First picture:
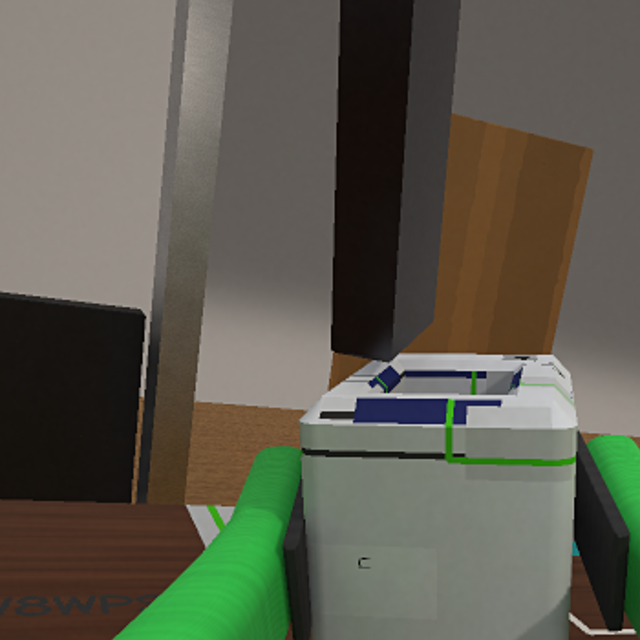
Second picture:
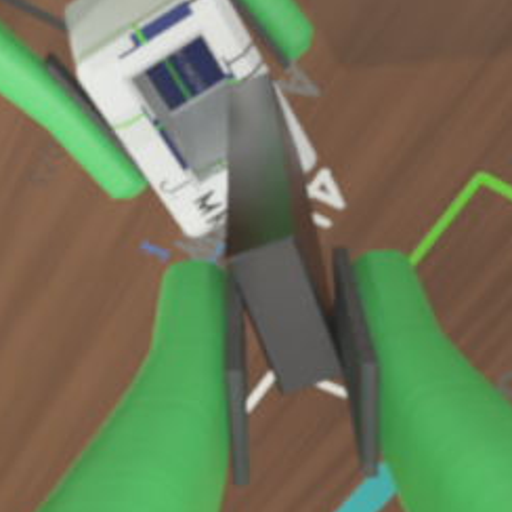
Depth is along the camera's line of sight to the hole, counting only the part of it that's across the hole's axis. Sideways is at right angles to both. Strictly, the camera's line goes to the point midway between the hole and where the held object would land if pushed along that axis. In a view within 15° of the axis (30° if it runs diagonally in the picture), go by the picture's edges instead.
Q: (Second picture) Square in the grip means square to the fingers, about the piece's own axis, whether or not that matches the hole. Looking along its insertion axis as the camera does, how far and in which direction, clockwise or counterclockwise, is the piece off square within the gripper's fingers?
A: It's 18° counterclockwise off square in the fingers.
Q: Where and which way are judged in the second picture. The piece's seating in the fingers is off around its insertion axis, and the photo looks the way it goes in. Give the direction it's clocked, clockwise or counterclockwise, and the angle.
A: counterclockwise, 18°
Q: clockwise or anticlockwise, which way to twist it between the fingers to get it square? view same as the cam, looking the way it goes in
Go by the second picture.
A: clockwise
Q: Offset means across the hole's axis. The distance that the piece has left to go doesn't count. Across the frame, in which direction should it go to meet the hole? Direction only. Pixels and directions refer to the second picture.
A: left
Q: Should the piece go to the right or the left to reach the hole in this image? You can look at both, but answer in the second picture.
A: The left
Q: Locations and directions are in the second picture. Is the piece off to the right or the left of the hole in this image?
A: The right
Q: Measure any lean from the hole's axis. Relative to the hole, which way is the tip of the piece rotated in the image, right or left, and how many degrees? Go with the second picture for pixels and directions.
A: Right, 7 degrees
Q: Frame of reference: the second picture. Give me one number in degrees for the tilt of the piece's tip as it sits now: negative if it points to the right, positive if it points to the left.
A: -7°
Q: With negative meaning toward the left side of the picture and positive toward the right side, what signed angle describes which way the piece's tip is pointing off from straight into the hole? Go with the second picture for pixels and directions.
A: +7°
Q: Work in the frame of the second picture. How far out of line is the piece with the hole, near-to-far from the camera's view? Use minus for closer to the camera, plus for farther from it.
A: +5.3 mm
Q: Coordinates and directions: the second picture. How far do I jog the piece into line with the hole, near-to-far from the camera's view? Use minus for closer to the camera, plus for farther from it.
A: -5.3 mm
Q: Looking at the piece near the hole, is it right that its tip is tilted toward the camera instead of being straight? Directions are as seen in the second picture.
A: No
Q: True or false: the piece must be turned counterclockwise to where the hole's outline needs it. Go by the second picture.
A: True
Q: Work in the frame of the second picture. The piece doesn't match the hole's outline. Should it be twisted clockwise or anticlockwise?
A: anticlockwise
